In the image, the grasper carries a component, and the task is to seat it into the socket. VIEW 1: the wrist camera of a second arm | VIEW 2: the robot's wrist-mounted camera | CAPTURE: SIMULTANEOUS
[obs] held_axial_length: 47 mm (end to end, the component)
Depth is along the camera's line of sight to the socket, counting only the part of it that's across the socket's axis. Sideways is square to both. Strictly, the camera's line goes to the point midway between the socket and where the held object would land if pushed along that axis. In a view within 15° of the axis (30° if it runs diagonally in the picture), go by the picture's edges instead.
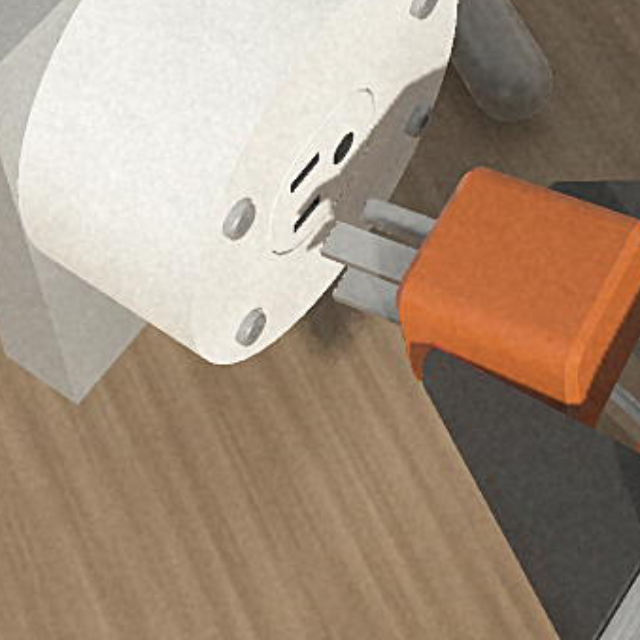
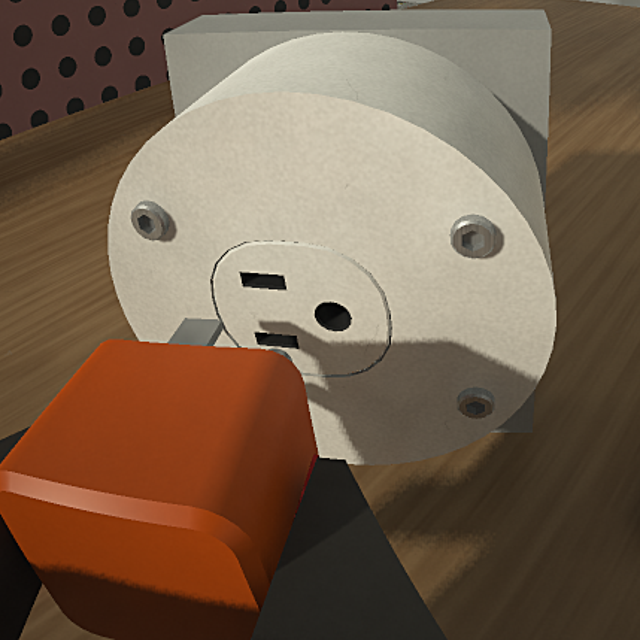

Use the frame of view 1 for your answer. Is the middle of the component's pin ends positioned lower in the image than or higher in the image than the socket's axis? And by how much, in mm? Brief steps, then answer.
Tip at (349, 236), socket at (323, 172)
Gap along the axis ≈ 10.0 mm
Pushed straight in, it lands at (299, 207)
Its miss has a component of 41.8 px toward the bottom of the picture
Scale that way ≈ 5.98 px/mm
Offset = 41.8 / 5.98 = 7.0 mm
So: Lower, 7.0 mm
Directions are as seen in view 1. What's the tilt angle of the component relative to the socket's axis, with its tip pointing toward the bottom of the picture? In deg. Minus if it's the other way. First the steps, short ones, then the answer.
Tip at (349, 236)
30 mm back along its center line: (515, 298)
If it were straight, that would be at (506, 329)
The difference has a component of 31.0 px toward the top of the picture
At about 6.38 px/mm, that's 31.0 / 6.38 = 4.9 mm
Its back end leans asin(4.9 / 30) = 9° that way, so its tip points toward the bottom of the picture
So: 9
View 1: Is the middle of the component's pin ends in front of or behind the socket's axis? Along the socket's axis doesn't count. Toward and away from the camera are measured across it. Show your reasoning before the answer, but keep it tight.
View 1: tip at (349, 236), socket at (323, 172)
View 2: tip at (242, 357), socket at (298, 314)
Let g be the gap along the axis, d the offset away from view 1's camera, and s the offset downward in view 1
s ≈ 7.0 mm
In view 1 it looks 8.9 mm out along the axis: 0.95 g + 0.32 d = 8.9
In view 2 it looks -5.4 mm across the axis (right is positive): 0.81 d - 0.59 s = -5.4
Solving: g = 9.9 mm, d = -1.6 mm
So: In front
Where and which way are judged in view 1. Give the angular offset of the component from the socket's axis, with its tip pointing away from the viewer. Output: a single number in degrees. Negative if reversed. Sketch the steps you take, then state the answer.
If it were straight, the component would be seen about 73° from end-on
It's seen about 67° from end-on
Its back end leans 73 - 67 = 6° toward the viewer, so its tip points away from the viewer
So: 6
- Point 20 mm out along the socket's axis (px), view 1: (424, 230)
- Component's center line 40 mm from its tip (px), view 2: (155, 547)
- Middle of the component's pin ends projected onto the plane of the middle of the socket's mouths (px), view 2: (261, 319)
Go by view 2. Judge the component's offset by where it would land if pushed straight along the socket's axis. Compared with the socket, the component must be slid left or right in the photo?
Right
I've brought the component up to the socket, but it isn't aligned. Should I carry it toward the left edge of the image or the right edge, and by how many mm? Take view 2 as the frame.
The right edge, 5.2 mm
